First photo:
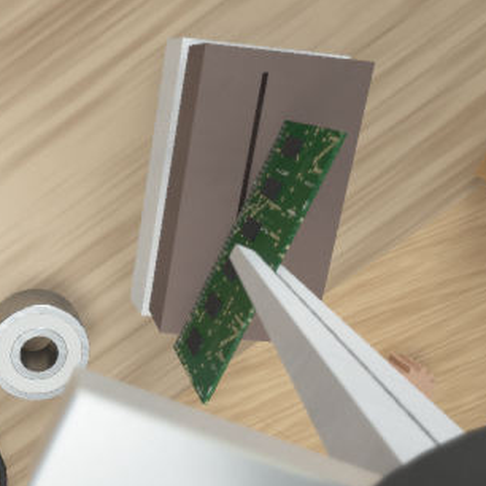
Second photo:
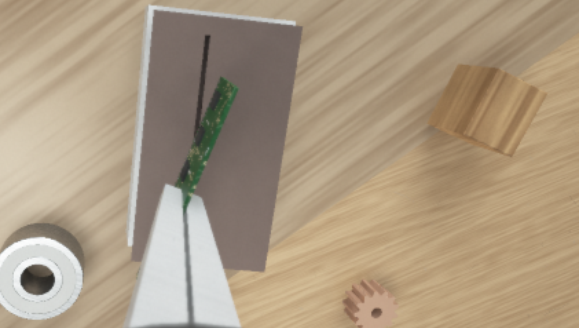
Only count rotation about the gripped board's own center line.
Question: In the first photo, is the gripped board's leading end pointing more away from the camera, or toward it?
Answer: Away

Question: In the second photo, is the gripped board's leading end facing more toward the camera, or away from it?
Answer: Away

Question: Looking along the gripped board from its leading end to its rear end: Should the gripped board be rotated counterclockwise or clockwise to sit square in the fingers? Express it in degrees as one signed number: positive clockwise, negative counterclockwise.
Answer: 0

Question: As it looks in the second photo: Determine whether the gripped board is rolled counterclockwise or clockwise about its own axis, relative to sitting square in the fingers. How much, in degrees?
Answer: 0 degrees
